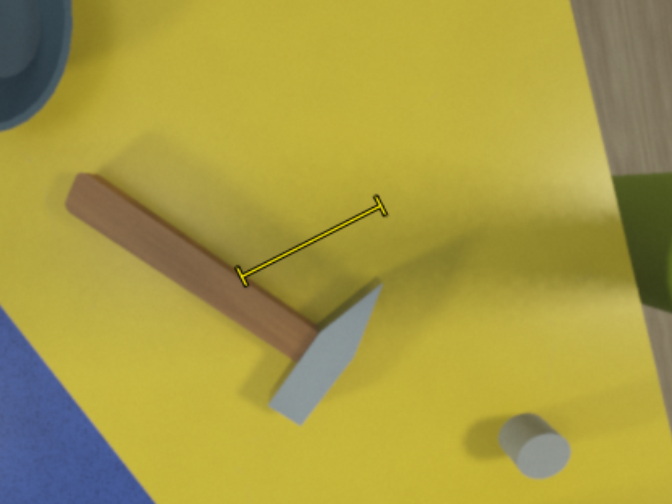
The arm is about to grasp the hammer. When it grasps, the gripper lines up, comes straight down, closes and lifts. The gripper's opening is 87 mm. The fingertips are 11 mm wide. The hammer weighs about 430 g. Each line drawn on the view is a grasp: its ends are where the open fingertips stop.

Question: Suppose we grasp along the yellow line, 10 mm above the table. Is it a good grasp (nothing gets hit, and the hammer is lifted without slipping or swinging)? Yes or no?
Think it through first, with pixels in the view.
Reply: Open fingertips: (241, 276) and (380, 205)
Way in: a finger hits the hammer at (230, 272).
Answer: No
